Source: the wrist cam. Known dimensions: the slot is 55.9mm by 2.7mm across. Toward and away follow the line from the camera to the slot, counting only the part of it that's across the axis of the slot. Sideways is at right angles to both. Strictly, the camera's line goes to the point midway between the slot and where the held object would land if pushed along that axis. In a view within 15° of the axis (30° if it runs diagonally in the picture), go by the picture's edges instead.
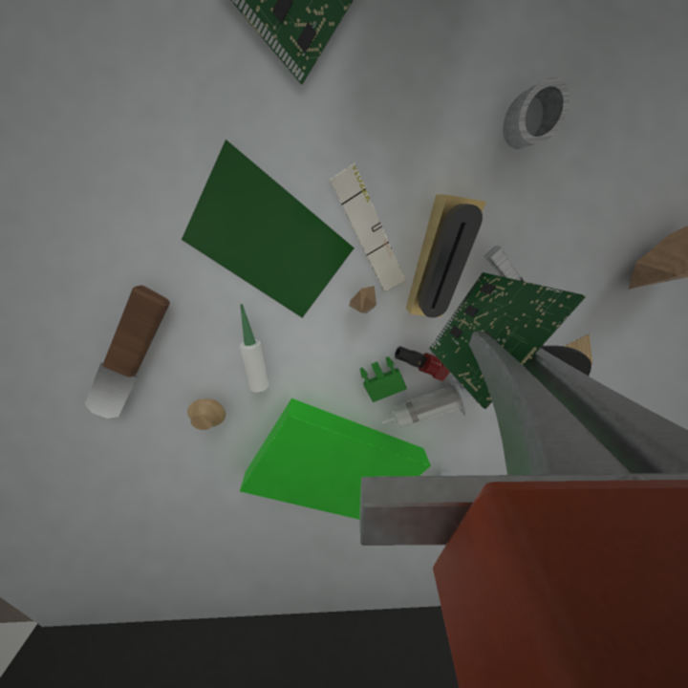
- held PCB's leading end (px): [454, 312]
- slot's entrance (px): [446, 270]
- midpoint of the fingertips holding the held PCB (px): [489, 337]
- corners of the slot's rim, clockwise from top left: [461, 222], [466, 223], [434, 309], [430, 309]
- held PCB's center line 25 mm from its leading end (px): [477, 326]
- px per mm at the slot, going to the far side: 1.3
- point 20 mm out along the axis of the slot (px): [460, 280]
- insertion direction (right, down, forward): [-0.06, -0.55, 0.83]
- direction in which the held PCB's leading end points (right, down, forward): [-0.06, -0.41, 0.91]
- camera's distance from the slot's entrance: 17.9 cm
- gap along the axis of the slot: 21.2 mm
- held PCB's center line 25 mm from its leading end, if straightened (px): [475, 333]
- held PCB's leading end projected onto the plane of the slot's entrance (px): [441, 299]
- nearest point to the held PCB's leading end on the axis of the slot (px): [461, 281]
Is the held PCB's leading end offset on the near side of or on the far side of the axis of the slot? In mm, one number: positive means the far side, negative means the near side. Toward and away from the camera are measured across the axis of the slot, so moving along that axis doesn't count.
+13.1
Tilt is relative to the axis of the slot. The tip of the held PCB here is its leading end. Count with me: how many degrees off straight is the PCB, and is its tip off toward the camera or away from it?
6 degrees, away from the camera.
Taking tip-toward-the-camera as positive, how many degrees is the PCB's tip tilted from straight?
-6 degrees
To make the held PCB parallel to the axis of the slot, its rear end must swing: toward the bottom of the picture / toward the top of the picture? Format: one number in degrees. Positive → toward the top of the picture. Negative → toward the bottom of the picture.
-8
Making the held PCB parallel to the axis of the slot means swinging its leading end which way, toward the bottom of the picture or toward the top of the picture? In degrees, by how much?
8 degrees up
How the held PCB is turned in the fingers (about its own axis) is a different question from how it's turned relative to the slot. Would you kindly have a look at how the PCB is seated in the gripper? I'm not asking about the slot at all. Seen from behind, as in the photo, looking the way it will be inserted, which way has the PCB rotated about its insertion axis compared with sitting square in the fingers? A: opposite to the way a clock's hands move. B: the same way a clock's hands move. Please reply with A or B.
B
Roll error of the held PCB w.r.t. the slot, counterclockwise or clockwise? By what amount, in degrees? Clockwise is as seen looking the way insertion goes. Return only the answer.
20 degrees clockwise
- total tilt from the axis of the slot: 10 degrees
